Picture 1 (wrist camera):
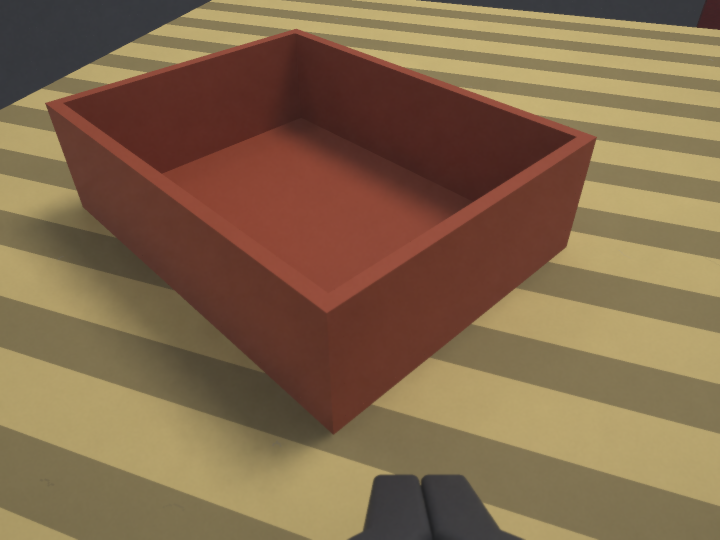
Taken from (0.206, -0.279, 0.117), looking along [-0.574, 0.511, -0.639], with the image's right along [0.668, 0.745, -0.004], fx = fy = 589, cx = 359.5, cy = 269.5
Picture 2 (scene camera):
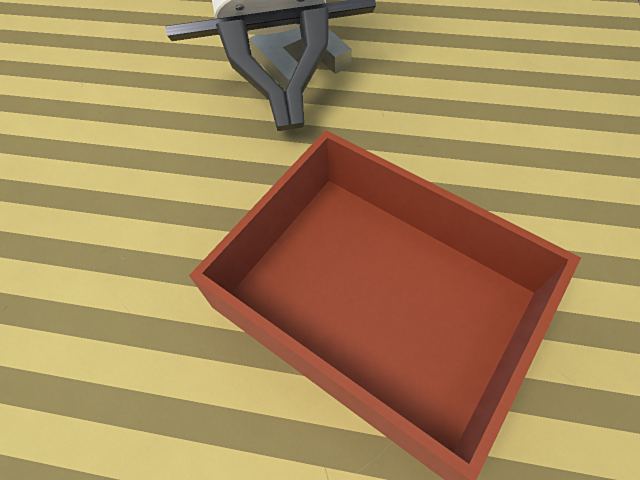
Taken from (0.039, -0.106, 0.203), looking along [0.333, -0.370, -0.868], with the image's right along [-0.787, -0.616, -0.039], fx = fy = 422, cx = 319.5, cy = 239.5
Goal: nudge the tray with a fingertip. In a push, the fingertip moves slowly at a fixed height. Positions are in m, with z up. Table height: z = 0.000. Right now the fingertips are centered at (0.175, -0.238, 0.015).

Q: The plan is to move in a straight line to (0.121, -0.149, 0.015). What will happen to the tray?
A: It slides, and turns counterclockwise by about 20° (seen from above).
